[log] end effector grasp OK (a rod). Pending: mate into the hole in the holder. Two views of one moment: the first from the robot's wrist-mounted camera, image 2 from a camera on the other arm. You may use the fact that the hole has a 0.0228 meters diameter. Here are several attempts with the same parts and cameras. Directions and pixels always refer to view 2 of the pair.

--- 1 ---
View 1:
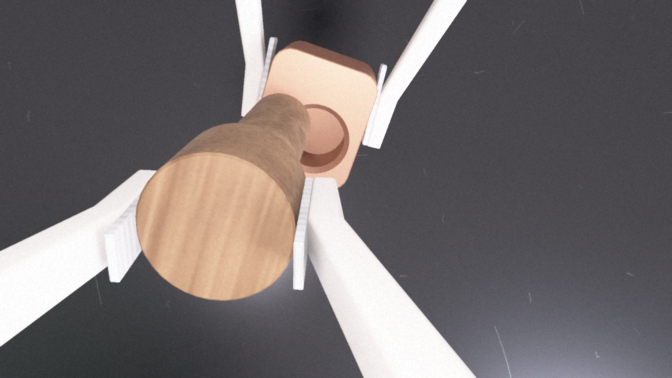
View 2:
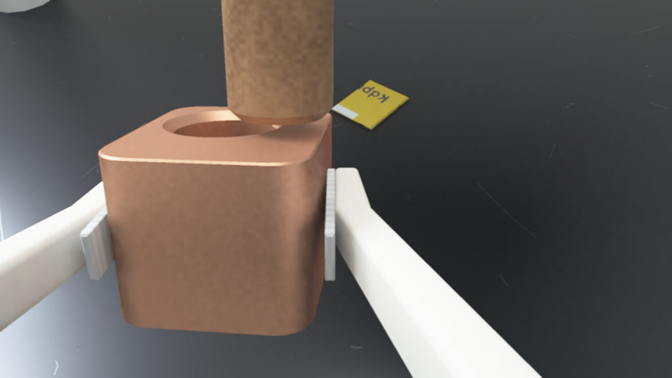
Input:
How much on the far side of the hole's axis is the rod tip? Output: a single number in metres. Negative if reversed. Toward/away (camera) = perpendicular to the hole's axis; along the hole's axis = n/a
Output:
-0.006
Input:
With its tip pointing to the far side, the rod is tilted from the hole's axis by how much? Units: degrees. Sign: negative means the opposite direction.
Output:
0
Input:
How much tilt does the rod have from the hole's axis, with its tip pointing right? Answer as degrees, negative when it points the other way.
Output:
0
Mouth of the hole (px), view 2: (225, 122)
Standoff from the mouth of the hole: 0.002 m

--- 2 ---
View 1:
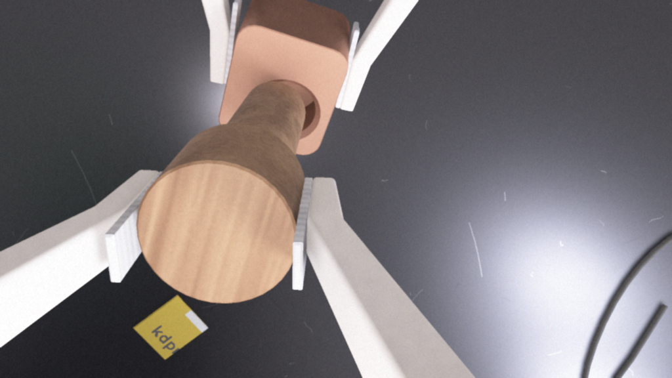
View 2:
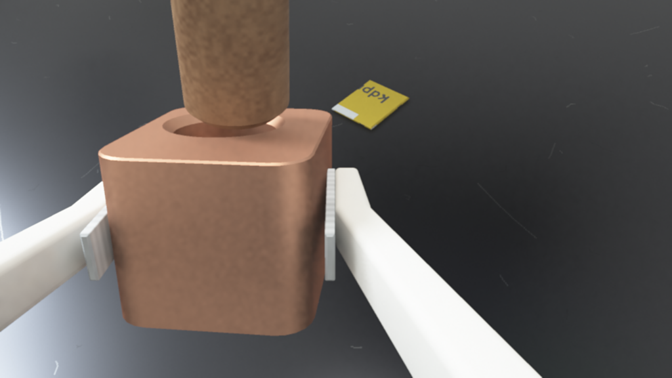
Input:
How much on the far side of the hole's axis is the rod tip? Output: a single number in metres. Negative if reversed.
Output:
-0.002
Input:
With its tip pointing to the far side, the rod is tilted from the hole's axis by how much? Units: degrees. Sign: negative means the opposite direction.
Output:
17
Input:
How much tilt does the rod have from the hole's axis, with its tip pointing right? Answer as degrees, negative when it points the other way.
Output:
1
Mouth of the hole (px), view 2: (225, 122)
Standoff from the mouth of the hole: 0.004 m

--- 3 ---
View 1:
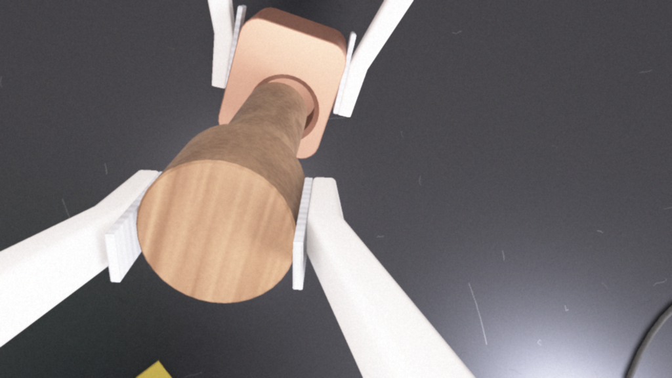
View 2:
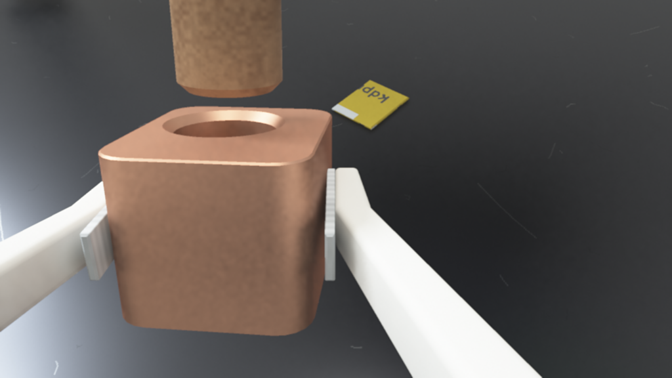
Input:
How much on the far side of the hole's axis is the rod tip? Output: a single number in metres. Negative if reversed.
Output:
-0.002
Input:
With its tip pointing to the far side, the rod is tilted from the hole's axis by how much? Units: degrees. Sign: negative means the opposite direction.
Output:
2
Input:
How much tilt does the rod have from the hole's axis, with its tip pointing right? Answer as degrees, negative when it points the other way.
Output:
0
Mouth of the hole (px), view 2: (225, 122)
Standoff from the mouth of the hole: 0.008 m
